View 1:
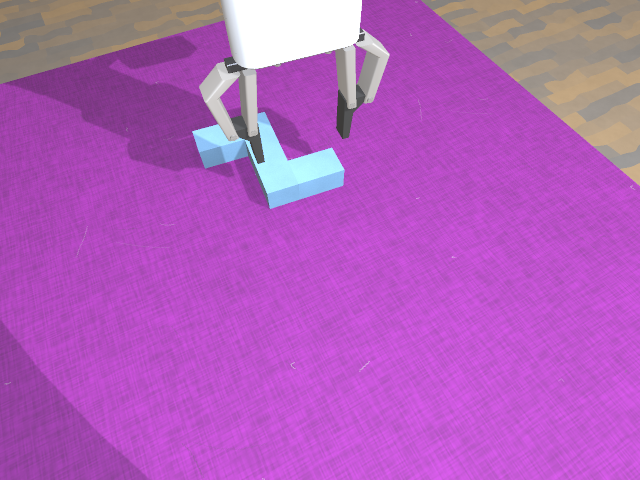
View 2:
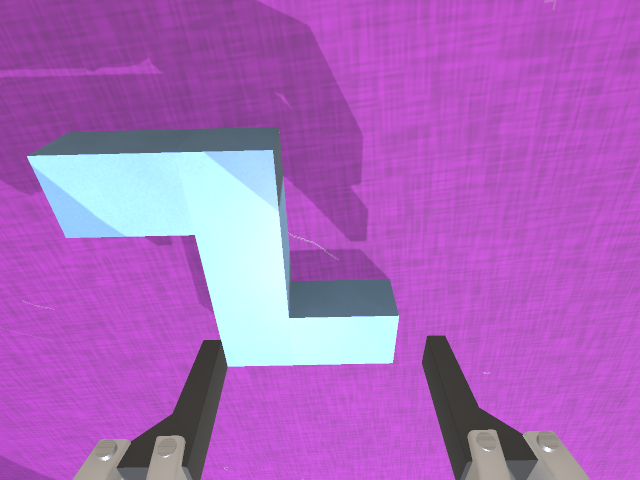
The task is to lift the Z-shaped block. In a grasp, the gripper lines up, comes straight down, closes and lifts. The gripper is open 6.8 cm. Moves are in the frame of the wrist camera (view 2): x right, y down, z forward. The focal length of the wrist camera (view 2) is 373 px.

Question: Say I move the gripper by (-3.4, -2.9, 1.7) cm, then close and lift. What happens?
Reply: It's held firmly, and lifts cleanly.

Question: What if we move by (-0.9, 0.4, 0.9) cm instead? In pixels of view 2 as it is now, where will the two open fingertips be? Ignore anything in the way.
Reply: (205, 357) and (391, 354)

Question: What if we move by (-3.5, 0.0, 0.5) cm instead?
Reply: (130, 350) and (322, 346)

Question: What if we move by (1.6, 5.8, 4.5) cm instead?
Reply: (283, 449) and (430, 447)
